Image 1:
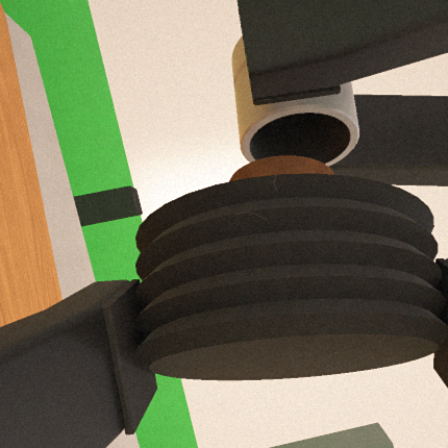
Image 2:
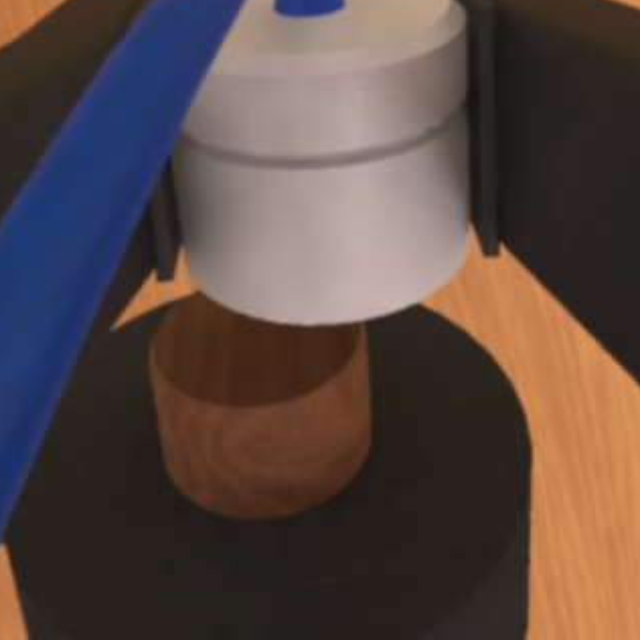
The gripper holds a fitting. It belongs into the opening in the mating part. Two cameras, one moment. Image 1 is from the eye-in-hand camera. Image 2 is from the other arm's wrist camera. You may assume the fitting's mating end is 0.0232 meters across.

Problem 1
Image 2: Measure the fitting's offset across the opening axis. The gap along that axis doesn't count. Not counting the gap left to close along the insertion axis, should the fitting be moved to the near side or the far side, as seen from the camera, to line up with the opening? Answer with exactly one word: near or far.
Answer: near
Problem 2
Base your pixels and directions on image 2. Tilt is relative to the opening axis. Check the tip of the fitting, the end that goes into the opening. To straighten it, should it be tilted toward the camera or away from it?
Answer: Away from it
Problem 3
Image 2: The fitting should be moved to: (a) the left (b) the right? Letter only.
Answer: b
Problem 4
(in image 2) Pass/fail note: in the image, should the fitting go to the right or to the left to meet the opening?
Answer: To the right
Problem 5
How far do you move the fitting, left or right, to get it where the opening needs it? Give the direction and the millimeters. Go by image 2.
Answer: 7.9 mm right
